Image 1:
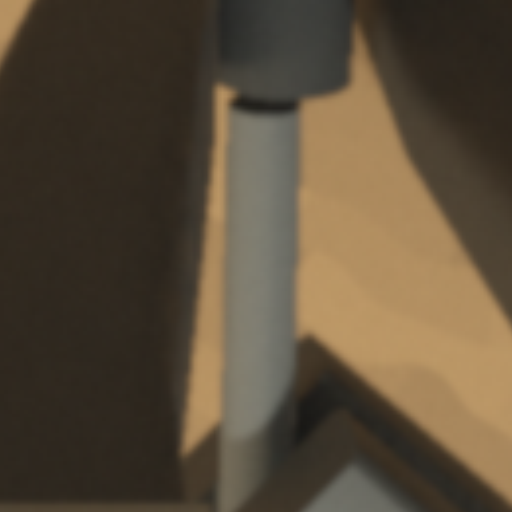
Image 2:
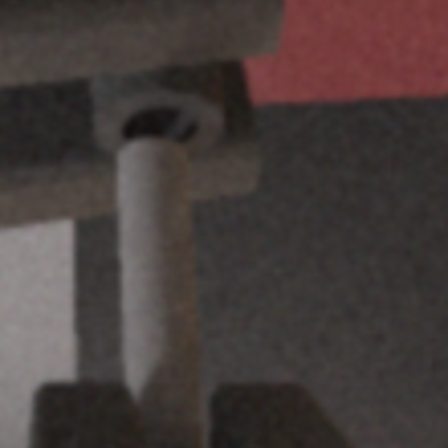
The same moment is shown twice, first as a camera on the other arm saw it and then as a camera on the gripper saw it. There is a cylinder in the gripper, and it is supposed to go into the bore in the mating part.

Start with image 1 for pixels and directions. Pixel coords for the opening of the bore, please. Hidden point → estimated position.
(282, 77)
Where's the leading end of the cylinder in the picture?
(264, 103)
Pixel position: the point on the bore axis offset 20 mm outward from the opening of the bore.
(276, 304)
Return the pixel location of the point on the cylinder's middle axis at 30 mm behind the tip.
(257, 439)
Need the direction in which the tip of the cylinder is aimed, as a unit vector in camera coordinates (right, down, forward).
[0.00, -0.98, -0.19]
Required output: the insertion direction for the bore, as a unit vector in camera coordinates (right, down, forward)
[0.00, -0.98, -0.19]
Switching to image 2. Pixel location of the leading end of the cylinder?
(152, 157)
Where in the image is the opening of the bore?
(159, 128)
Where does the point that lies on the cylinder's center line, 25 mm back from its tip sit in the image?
(164, 412)
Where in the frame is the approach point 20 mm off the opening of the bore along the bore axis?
(168, 329)
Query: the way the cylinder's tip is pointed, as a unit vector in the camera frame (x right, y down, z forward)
[-0.01, -0.92, 0.39]
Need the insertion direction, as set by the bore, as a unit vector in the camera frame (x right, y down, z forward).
[0.00, -0.92, 0.39]
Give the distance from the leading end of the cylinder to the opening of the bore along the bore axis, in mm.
2 mm
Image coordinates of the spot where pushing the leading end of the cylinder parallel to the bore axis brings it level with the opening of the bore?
(151, 137)
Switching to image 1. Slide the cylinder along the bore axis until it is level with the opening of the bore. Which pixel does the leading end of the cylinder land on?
(264, 80)
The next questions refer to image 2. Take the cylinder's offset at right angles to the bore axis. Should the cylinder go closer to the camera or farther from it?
Closer
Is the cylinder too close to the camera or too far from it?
Too far
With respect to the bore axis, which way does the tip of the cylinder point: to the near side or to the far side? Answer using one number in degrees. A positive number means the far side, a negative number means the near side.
0
